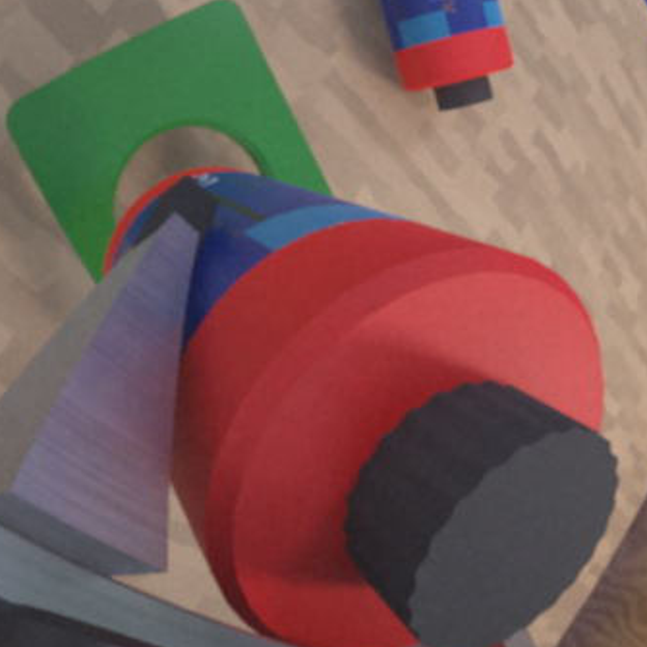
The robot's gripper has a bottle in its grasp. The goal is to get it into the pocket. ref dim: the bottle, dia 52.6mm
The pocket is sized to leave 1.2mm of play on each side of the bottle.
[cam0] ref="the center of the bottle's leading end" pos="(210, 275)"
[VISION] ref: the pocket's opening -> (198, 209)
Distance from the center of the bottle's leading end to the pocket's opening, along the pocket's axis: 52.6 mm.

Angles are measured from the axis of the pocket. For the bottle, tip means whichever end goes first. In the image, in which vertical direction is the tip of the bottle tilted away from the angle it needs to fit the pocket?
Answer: Up
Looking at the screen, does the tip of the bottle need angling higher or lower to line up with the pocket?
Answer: Lower
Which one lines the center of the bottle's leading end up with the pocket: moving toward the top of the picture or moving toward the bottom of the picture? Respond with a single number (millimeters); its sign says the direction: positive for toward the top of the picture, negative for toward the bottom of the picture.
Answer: 17
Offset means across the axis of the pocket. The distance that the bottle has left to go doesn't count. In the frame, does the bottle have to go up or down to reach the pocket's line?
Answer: It has to go up in the frame.
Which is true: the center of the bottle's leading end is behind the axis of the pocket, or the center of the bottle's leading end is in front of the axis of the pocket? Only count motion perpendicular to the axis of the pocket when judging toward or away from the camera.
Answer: in front
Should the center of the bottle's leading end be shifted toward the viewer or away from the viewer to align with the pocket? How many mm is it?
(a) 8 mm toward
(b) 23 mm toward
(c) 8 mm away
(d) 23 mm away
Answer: c
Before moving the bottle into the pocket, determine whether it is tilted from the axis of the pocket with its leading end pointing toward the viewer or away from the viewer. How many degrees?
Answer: away, 1 degree
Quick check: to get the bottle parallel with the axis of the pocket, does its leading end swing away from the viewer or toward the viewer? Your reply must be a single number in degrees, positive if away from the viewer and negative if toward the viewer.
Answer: -1
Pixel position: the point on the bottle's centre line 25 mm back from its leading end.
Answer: (242, 305)
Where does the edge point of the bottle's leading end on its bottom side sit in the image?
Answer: (188, 368)
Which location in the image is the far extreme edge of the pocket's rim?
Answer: (272, 227)
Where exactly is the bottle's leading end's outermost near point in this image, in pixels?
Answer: (113, 254)
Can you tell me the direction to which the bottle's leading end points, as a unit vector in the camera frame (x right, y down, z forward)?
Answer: [-0.50, -0.19, 0.85]
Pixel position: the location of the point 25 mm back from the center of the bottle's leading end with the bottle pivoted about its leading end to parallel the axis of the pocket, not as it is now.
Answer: (247, 290)
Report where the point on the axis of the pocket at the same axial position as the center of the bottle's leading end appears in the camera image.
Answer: (257, 214)
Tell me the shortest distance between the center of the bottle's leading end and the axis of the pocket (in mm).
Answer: 19 mm
